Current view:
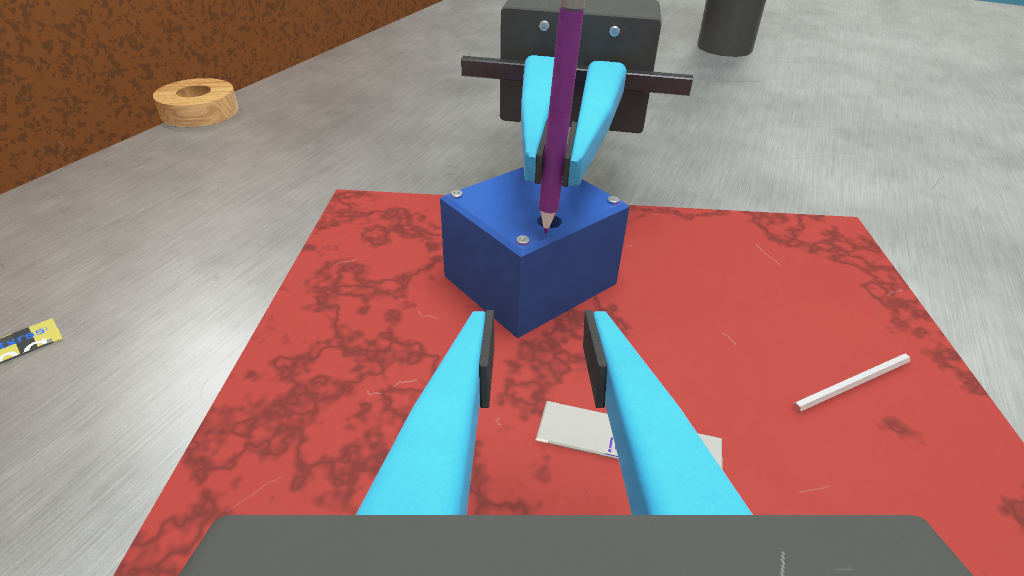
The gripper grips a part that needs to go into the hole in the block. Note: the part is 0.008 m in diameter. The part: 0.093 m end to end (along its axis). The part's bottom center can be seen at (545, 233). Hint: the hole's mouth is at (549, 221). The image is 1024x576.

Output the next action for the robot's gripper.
Swing the part's rear end 2° to the left and 3° toward the viewer, pivoting on its bottom. Move the part 1.2 mm to the right and 12.6 mm away from the viewer. Then push it straight in.
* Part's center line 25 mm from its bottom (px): (552, 176)
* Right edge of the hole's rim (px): (561, 222)
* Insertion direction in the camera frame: [-0.03, 0.77, 0.63]
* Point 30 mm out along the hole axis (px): (554, 156)
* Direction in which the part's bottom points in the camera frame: [-0.08, 0.80, 0.59]
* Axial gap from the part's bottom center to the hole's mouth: 2.2 mm
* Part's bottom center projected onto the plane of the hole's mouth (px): (545, 237)
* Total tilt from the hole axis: 4°
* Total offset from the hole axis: 12.7 mm
